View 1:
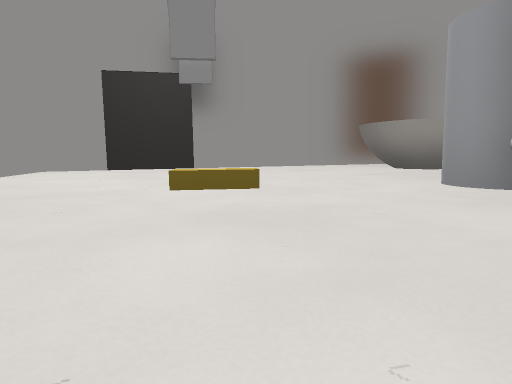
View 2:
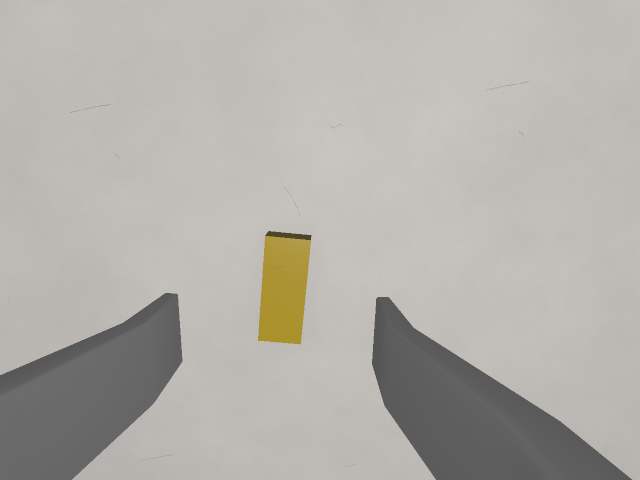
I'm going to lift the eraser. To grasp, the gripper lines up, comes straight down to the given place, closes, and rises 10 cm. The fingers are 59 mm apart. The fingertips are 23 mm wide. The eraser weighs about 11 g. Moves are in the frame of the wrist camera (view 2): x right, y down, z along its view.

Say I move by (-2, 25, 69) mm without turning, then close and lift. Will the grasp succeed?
Yes
